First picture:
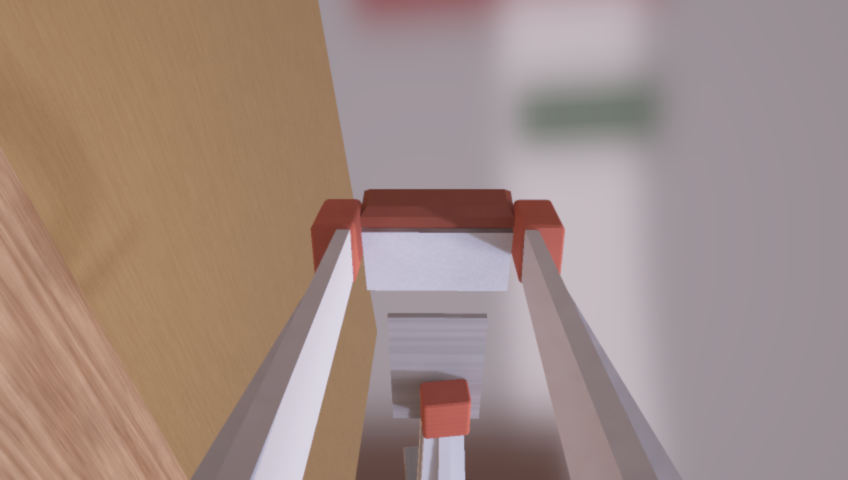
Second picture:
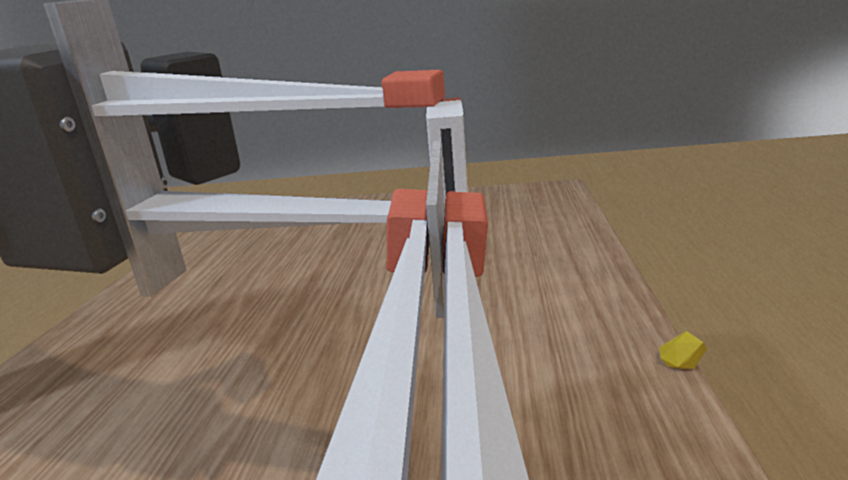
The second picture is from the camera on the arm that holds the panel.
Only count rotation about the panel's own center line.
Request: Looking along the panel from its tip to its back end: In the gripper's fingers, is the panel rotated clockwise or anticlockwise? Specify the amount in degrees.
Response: 6° clockwise

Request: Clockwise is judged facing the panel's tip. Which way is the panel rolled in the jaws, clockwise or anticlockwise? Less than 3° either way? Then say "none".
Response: clockwise

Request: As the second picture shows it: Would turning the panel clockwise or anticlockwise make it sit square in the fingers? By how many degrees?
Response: 6° clockwise

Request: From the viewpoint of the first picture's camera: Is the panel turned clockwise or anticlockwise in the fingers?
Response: clockwise

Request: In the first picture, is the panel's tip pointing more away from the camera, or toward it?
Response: toward
